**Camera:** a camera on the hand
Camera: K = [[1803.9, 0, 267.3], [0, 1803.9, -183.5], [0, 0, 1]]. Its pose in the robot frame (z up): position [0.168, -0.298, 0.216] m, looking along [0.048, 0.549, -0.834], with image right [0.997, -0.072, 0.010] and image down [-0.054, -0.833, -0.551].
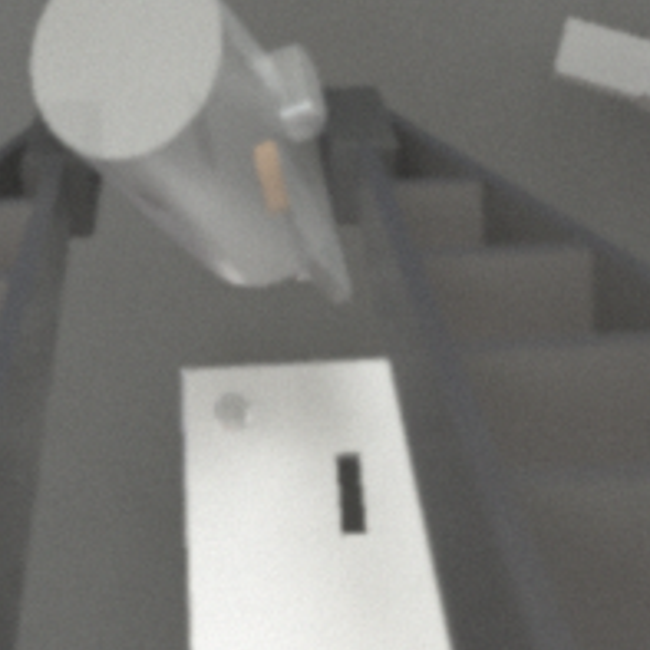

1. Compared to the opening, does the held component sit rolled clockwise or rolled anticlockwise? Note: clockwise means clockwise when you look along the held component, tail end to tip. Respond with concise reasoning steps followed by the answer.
Across its tip, its midline runs from [329, 273] to [345, 267]
Matched to the opening, that would run from [329, 272] to [346, 269]
So it's rolled about 10° anticlockwise
Answer: anticlockwise

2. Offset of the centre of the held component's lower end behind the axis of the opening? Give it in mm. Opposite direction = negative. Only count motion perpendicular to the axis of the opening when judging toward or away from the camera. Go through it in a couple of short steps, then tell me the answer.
Tip at [337, 270], opening at [351, 493]
Gap along the axis ≈ 3.5 mm
Pushed straight in, it lands at [336, 281]
Its miss has a component of 205.9 px away from the viewer
Scale that way ≈ 8.88 px/mm
Offset = 205.9 / 8.88 = 23.2 mm
Answer: +23.2

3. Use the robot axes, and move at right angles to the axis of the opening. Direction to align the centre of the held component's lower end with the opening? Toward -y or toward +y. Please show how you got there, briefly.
Move to the right ≈ 5.3 mm, along [0.97, -0.25, 0.00]
Move away from the viewer ≈ -23.2 mm, along [0.25, 0.97, 0.00]
y: 5.3 × -0.25 + -23.2 × 0.97 = -23.8 mm
Answer: -y

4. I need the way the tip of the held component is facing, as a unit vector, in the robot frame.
[0.35, -0.02, -0.94]

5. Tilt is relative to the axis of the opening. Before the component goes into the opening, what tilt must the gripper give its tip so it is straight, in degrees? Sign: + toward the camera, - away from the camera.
+4°

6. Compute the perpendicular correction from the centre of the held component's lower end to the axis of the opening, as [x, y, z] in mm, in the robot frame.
[-0.6, -23.8, 0.0]

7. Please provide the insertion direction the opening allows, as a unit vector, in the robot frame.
[0.00, 0.00, -1.00]

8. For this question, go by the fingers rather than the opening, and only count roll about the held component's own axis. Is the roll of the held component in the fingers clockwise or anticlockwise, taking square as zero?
anticlockwise
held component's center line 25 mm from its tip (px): [264, 193]
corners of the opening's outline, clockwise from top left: [334, 453], [361, 451], [367, 534], [341, 535]
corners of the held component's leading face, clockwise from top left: [321, 242], [337, 237], [353, 299], [337, 305]
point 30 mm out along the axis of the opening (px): [366, 418]
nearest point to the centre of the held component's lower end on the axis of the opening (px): [352, 485]
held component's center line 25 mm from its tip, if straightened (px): [347, 188]
